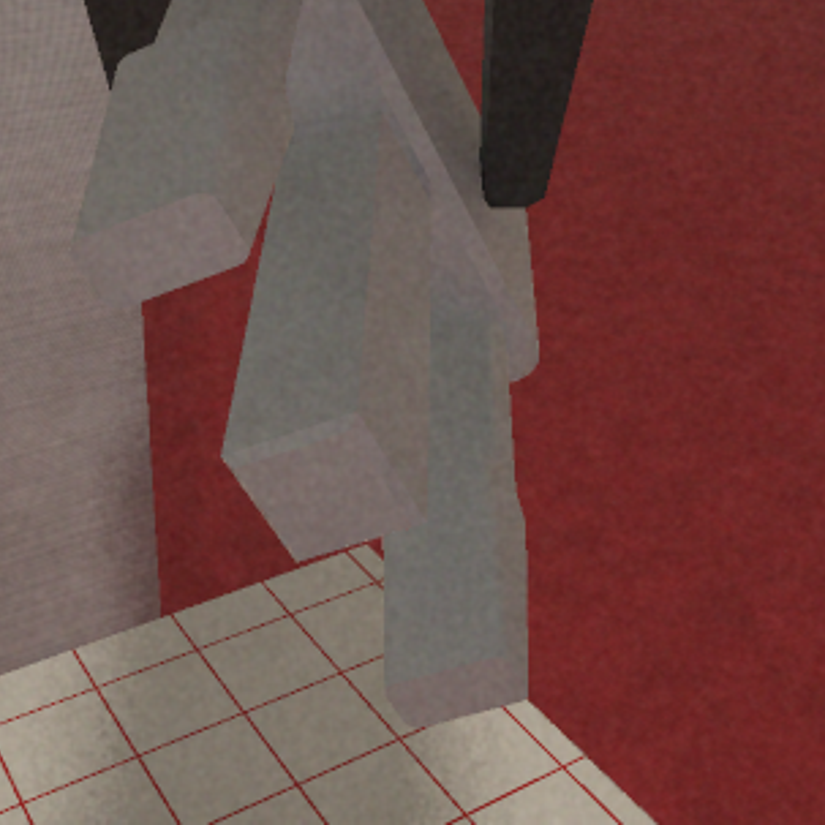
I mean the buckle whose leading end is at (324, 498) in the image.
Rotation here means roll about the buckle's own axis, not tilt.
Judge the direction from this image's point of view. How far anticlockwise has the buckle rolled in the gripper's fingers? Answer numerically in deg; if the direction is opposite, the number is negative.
25

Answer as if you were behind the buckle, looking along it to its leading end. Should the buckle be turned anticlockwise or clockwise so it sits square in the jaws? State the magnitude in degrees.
anticlockwise, 25°

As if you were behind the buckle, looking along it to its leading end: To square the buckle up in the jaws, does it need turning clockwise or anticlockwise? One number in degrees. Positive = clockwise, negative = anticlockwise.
-25

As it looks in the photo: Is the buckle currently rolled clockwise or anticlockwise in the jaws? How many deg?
anticlockwise, 25°
